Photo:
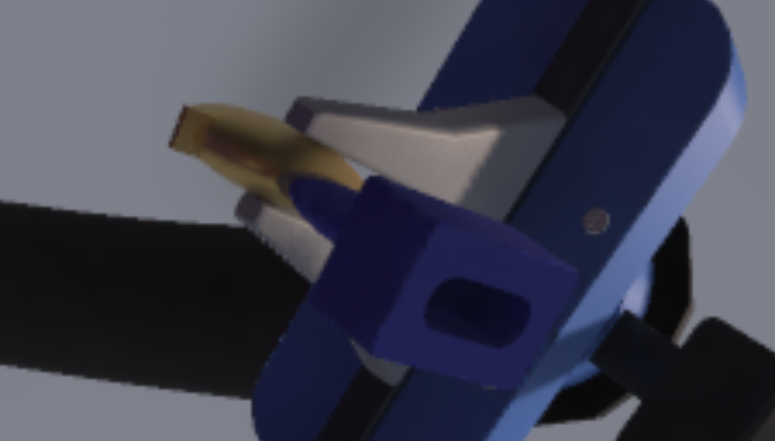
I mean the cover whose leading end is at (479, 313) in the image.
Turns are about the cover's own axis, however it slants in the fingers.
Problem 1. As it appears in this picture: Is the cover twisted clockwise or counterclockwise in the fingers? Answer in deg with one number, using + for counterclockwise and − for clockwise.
7

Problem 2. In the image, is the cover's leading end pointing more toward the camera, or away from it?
Toward

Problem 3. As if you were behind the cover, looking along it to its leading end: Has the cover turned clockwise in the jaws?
Yes

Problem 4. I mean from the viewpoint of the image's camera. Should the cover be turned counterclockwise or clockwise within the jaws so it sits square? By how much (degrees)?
Clockwise, 7°

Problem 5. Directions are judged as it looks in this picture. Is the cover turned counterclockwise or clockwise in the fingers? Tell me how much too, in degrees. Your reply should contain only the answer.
Counterclockwise, 7°
